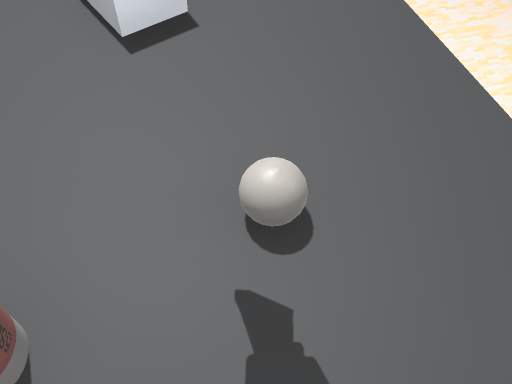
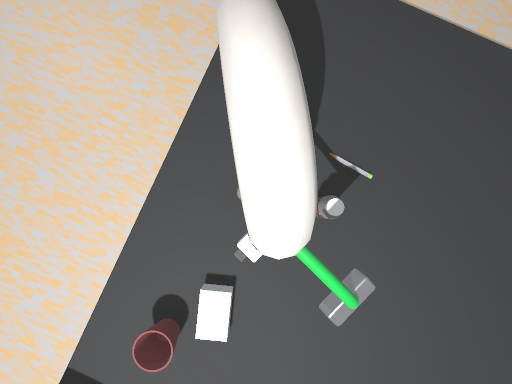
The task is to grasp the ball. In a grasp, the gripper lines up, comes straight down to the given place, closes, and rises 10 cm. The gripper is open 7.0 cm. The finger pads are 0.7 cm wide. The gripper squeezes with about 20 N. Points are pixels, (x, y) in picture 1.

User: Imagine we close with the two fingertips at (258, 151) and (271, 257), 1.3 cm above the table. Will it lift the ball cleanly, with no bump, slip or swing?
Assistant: Yes
